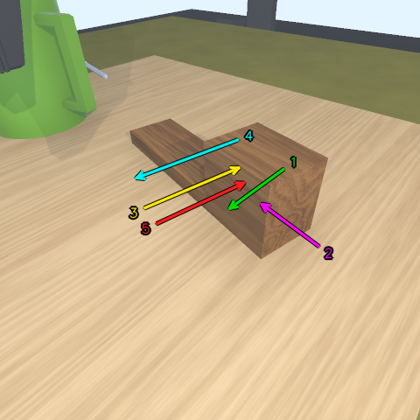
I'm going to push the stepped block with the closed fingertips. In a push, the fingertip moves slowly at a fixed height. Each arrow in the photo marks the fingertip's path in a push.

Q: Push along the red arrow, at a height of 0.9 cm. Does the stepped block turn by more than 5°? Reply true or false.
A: true
